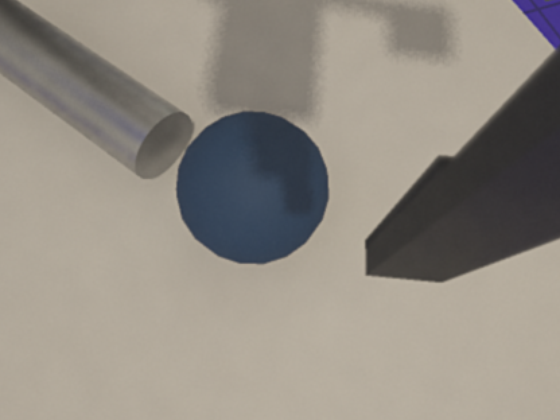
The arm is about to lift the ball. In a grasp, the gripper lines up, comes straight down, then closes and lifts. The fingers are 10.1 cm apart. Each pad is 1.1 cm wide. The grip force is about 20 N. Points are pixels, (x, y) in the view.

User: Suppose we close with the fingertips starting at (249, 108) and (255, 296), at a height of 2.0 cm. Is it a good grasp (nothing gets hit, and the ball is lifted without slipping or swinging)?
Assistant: Yes
